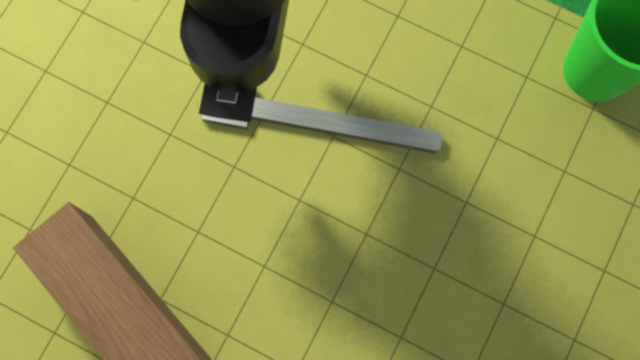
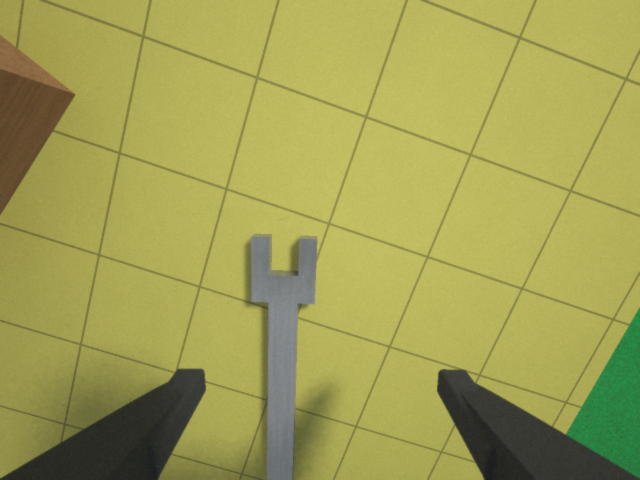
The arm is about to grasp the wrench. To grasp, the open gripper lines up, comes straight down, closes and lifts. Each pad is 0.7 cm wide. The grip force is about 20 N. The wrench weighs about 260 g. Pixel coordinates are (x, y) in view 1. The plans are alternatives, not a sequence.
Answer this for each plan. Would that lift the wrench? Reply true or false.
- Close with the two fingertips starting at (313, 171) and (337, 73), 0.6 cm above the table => true
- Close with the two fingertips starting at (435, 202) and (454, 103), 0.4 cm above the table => false
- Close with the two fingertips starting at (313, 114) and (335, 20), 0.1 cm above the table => false
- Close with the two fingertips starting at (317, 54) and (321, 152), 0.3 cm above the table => true
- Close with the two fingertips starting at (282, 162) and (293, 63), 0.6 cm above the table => true
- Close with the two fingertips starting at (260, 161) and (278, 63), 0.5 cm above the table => true
